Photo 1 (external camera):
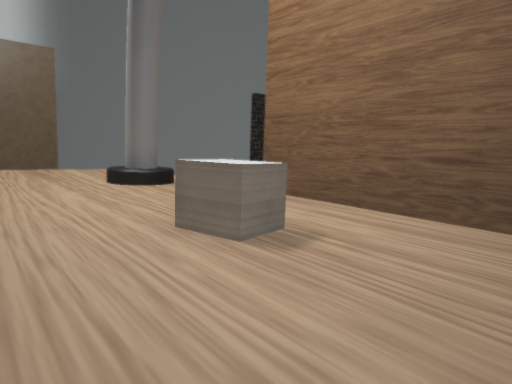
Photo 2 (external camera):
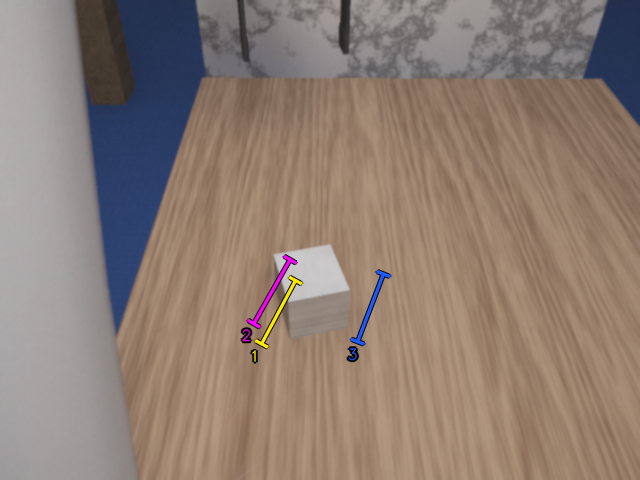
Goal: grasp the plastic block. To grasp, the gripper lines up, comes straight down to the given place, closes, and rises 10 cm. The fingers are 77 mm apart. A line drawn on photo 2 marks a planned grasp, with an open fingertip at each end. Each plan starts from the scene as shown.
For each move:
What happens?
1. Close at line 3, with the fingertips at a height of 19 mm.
The fingers miss it, and close on air.
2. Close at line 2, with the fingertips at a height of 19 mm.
It slips out as the fingers close.
